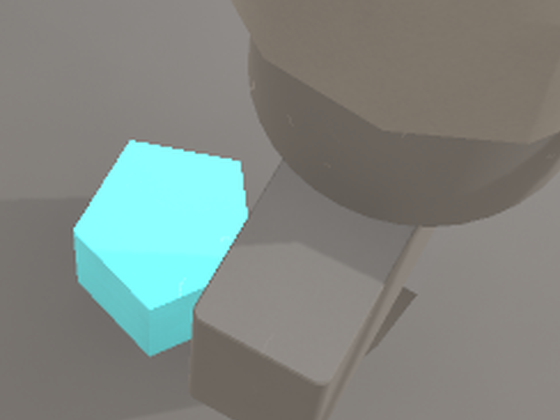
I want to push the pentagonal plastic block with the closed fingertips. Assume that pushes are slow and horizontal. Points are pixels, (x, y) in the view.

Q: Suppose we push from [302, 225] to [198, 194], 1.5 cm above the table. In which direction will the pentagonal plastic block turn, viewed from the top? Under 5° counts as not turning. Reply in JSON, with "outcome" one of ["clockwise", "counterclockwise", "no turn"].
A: {"outcome": "counterclockwise"}
